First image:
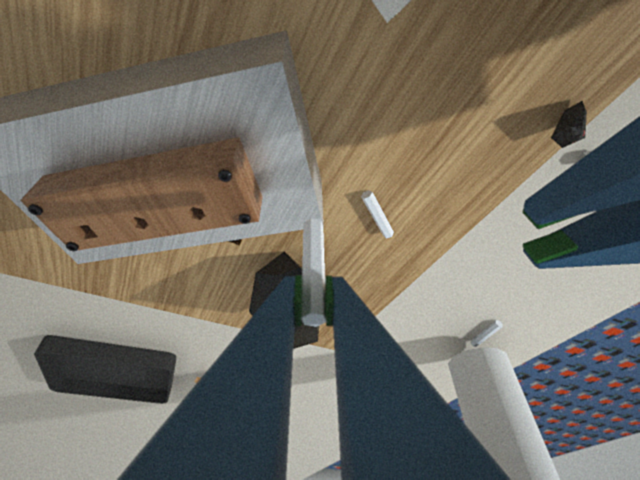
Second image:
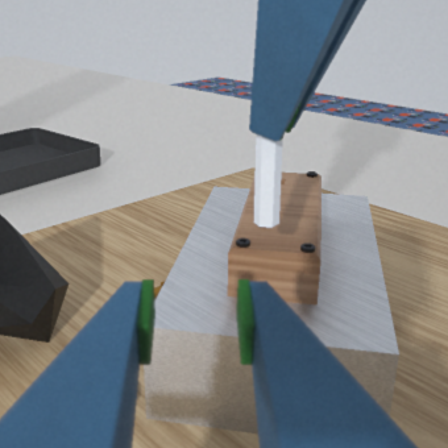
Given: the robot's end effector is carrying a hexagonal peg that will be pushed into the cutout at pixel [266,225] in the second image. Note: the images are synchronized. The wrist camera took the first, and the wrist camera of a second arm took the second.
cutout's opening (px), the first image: (196, 213)
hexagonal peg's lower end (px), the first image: (313, 225)
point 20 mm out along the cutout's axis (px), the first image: (186, 242)
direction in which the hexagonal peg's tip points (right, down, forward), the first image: [-0.01, -0.72, 0.70]
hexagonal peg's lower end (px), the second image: (266, 222)
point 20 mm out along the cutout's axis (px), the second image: (267, 183)
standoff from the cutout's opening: 26.6 mm
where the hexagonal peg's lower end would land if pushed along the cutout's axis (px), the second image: (263, 290)
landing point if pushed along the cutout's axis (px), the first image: (312, 186)

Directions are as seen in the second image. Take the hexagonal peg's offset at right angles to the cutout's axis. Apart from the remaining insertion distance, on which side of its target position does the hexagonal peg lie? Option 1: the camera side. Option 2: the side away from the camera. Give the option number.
1

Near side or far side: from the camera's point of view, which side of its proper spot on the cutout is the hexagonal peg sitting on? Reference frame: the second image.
Near side

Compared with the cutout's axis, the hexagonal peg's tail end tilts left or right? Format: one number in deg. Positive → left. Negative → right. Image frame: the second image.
1

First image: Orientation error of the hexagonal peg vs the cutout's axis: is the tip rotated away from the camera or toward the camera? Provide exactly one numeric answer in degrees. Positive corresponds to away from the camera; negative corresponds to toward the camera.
-1
